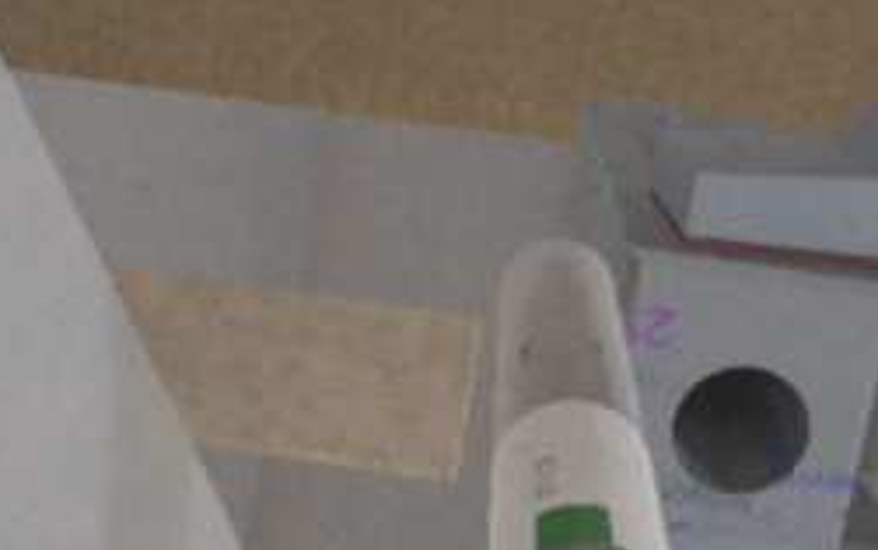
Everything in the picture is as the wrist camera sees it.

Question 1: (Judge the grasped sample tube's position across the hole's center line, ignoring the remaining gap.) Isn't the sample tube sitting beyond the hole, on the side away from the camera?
No
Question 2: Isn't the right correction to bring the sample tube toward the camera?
No
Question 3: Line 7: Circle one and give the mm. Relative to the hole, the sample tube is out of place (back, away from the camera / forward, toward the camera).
Forward, toward the camera, 22 mm
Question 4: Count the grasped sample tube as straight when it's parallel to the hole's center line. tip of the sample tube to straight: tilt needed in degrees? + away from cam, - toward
-2°
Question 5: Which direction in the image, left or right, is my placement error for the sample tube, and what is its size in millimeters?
Left, 15 mm
